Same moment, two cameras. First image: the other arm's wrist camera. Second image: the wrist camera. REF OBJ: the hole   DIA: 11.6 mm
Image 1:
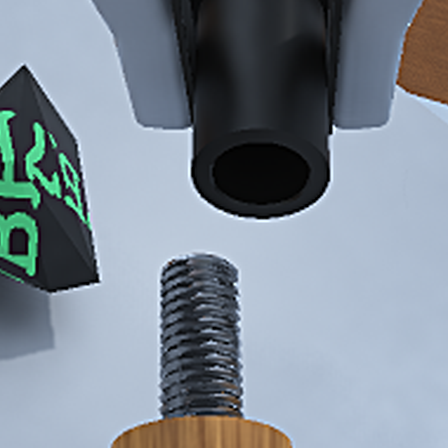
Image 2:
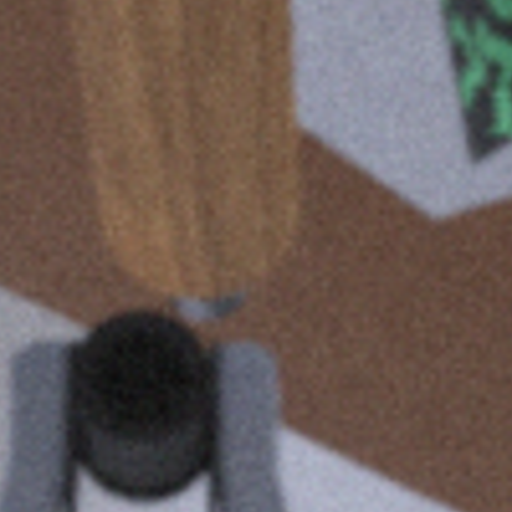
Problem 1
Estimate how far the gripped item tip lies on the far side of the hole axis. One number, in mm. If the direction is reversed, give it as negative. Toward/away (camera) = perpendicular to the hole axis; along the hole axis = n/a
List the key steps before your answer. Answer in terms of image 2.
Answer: Image 2: leading end at (207, 282), hole at (140, 375)
Image 1: leading end at (199, 273), hole at (260, 177)
Let g be the gap along the axis, d the offset away from image 2's camera, and s the offset to the right in image 2
s ≈ 8.2 mm
In image 2 it looks 10.1 mm out along the axis: 0.27 g + 0.96 d - 0.06 s = 10.1
In image 1 it looks 11.8 mm out along the axis: 0.78 g + 0.62 d + 0.04 s = 11.8
Solving: g = 7.6 mm, d = 8.9 mm
So: 8.9
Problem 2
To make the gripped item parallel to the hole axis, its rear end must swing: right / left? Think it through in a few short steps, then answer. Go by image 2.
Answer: Leading end at (207, 282)
50 mm back along its center line: (190, 97)
If it were straight, that would be at (212, 106)
The difference has a component of 22.3 px left
At about 10.95 px/mm, that's 22.3 / 10.95 = 2.0 mm
Its rear end leans asin(2.0 / 50) = 2° that way, so its leading end points right
So: right
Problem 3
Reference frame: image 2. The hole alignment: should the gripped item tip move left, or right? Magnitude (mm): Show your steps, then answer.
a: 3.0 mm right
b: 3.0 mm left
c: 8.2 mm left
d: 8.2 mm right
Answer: Leading end at (207, 282), hole at (140, 375)
Gap along the axis ≈ 7.5 mm
Pushed straight in, it lands at (207, 302)
Its miss has a component of 68.4 px right
Scale that way ≈ 8.35 px/mm
Offset = 68.4 / 8.35 = 8.2 mm
So: c
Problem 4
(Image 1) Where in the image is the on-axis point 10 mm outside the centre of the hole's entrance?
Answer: (260, 247)
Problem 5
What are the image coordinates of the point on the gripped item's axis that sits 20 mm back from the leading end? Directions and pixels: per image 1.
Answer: (201, 420)
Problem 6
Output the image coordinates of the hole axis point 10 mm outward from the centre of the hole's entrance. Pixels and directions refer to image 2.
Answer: (138, 351)
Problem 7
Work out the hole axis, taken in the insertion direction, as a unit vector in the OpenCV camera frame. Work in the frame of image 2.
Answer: [-0.01, 0.26, 0.97]
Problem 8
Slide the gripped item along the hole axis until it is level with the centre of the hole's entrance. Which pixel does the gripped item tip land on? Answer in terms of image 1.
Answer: (201, 223)
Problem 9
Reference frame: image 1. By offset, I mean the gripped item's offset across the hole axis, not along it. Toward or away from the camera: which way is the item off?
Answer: Away from the camera
